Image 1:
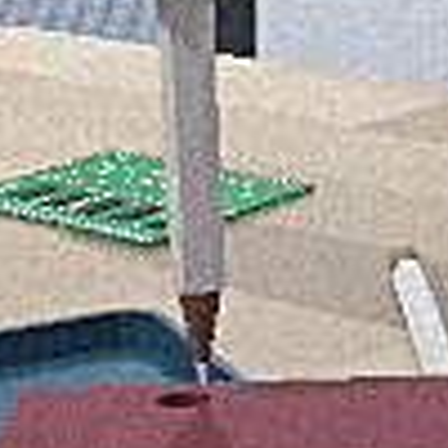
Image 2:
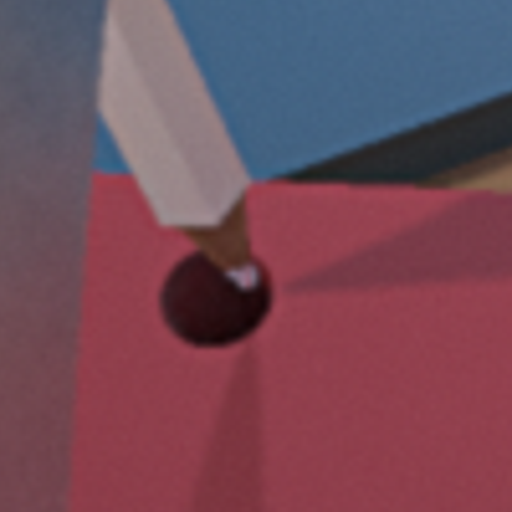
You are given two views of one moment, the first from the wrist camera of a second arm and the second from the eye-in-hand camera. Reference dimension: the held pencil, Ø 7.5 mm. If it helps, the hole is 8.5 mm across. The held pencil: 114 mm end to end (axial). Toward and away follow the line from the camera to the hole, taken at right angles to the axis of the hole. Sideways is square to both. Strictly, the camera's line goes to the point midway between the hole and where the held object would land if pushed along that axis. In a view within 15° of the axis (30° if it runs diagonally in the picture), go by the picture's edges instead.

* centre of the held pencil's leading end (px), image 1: (204, 384)
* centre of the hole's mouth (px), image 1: (184, 399)
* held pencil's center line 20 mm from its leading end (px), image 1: (196, 235)
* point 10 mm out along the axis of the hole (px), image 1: (182, 327)
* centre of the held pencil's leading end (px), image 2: (247, 281)
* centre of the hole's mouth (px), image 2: (216, 295)
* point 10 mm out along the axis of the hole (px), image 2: (178, 225)
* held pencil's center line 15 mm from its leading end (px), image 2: (187, 165)
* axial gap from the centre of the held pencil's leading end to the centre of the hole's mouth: 2.1 mm
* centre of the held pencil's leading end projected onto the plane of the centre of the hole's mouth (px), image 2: (255, 296)
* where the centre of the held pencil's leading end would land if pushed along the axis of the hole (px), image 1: (204, 398)
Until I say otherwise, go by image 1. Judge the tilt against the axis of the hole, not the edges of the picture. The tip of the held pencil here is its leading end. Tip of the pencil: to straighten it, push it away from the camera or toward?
Away
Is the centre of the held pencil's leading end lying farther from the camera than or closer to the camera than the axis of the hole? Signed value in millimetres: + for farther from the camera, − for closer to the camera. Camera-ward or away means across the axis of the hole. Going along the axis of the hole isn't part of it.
0.0
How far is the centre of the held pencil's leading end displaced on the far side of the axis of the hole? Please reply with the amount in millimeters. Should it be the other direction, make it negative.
0.0
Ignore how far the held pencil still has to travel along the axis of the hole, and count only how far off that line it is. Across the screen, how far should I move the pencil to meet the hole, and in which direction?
2.8 mm to the left
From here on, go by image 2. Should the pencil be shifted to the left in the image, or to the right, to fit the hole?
It should be shifted to the left.
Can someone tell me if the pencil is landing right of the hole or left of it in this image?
It's landing right of it.
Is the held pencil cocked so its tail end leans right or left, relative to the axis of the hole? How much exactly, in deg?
0.4 deg left
